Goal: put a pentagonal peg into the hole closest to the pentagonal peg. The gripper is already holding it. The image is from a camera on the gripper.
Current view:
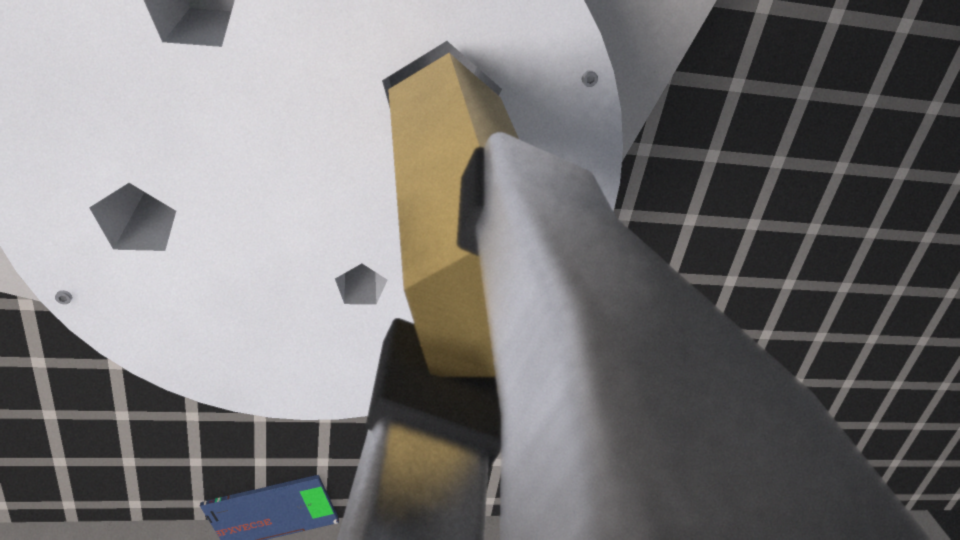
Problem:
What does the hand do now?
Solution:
It's lined up and straight, so push it straight in.
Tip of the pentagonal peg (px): x=443, y=111
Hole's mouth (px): x=441, y=103
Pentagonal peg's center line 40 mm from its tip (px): x=457, y=167
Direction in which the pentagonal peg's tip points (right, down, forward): [-0.13, -0.54, 0.83]
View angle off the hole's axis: 21°
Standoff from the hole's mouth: 7.1 mm
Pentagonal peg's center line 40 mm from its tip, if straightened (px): x=458, y=167
